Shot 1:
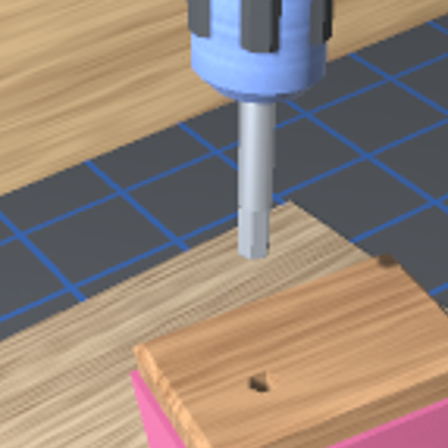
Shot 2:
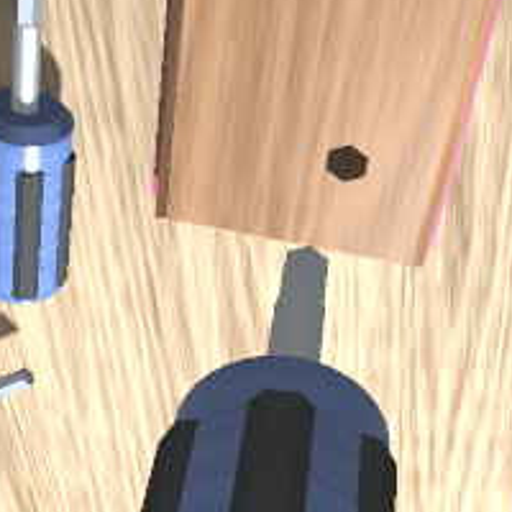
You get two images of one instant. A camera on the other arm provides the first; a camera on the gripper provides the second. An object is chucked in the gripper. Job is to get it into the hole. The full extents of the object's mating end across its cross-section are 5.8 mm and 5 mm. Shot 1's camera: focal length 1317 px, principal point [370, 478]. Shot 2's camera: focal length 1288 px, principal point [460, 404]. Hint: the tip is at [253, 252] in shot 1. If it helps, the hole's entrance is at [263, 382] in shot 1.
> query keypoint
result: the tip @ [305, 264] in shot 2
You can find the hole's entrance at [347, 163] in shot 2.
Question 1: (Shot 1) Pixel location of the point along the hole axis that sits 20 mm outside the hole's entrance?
[249, 296]

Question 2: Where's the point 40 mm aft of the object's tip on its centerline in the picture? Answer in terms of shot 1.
[259, 32]

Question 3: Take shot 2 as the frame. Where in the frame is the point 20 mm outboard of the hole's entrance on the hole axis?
[334, 257]

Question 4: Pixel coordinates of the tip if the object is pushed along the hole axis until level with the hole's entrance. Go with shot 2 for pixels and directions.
[325, 139]

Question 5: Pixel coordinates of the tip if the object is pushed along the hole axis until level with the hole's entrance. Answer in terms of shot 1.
[271, 365]

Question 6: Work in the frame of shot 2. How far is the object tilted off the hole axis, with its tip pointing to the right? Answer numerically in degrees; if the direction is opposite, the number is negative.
-1

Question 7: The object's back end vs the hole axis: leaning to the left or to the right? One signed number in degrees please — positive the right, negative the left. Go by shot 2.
+1

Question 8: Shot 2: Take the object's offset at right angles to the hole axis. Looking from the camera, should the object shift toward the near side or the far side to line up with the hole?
Far side

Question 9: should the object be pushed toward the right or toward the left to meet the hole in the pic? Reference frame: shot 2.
toward the right

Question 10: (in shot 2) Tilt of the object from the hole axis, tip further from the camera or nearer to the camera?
Further

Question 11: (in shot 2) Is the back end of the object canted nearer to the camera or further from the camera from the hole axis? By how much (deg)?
Nearer, 10°
